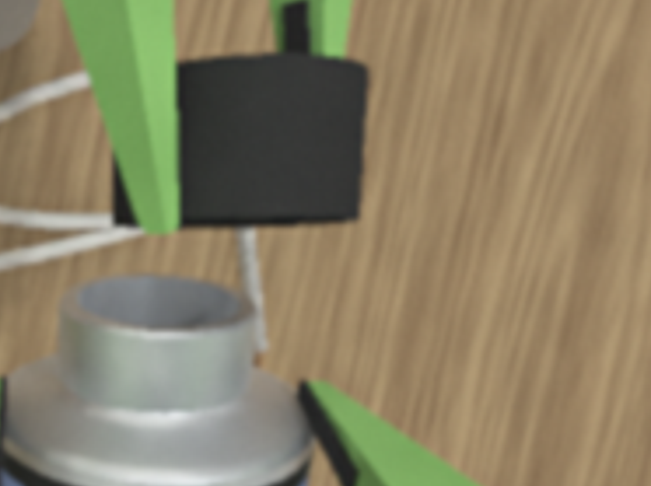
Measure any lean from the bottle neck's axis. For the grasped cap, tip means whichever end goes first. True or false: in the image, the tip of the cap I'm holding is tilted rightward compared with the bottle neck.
True
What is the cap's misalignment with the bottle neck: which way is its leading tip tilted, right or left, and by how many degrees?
Right, 4 degrees
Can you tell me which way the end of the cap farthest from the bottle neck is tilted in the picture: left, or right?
Left
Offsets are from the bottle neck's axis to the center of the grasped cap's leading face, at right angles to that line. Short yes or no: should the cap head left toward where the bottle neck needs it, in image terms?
Yes
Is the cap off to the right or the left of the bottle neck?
It's off to the right.
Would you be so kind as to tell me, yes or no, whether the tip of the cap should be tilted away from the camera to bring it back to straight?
Yes
